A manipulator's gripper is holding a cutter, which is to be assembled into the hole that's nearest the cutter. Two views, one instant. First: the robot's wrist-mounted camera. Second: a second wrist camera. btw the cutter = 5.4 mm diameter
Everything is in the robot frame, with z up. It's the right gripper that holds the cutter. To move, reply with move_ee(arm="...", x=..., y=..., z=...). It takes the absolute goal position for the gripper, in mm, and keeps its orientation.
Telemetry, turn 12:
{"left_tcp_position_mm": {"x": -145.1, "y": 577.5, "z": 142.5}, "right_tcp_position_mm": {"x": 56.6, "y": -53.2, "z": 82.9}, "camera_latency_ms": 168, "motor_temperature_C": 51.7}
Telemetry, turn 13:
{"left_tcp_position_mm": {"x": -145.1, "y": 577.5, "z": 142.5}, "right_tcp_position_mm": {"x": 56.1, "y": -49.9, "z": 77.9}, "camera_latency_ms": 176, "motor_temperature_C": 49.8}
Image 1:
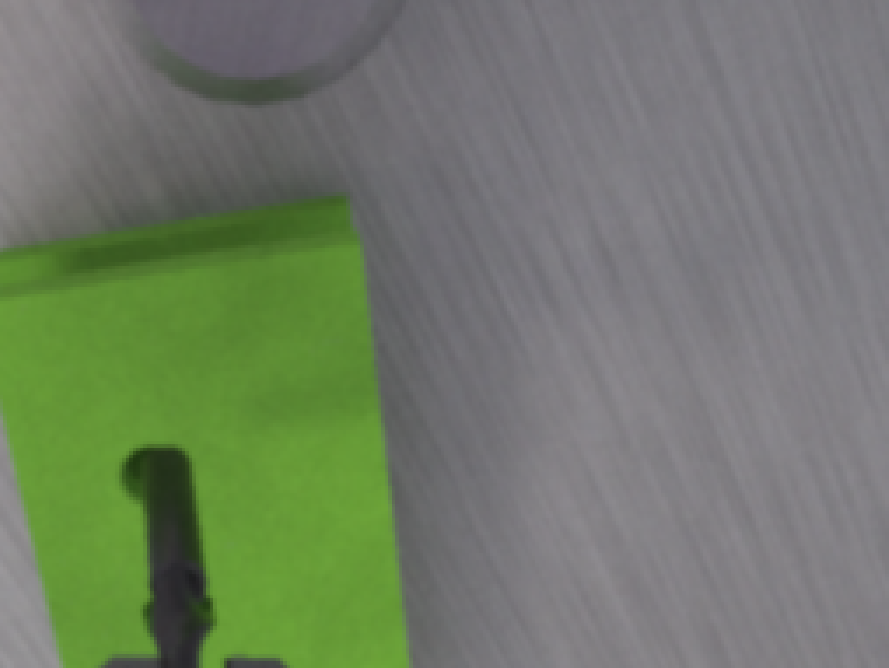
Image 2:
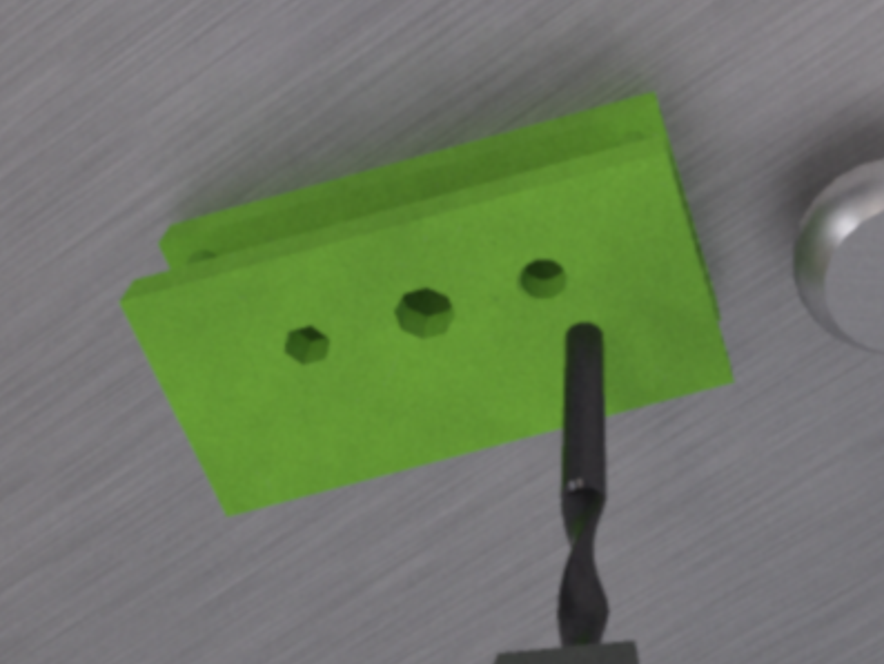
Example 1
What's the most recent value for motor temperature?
49.8 C
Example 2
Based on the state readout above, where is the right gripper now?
{"x": 56.1, "y": -49.9, "z": 77.9}
